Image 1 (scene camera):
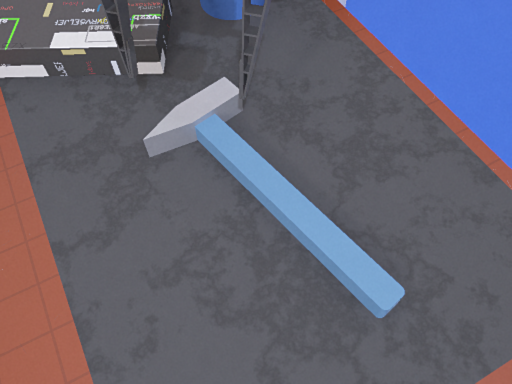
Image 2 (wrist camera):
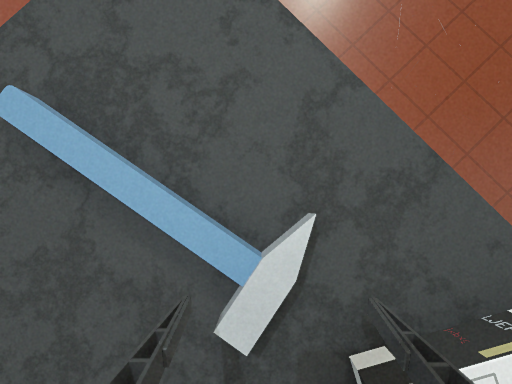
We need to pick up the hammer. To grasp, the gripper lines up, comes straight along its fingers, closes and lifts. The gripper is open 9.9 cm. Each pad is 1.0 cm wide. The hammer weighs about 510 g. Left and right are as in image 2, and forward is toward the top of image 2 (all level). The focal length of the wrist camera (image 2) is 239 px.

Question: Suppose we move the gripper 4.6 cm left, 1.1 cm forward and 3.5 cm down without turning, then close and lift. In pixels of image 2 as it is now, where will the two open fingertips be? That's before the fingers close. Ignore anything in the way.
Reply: (143, 267) and (280, 268)

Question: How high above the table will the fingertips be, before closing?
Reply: 1.5 cm

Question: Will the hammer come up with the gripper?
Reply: No.

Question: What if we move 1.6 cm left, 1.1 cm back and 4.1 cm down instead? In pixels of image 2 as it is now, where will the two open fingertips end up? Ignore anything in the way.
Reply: (186, 296) and (320, 297)

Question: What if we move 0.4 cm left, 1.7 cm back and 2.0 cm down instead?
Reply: (193, 319) and (347, 320)

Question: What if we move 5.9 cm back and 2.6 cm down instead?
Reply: (201, 380) and (352, 383)
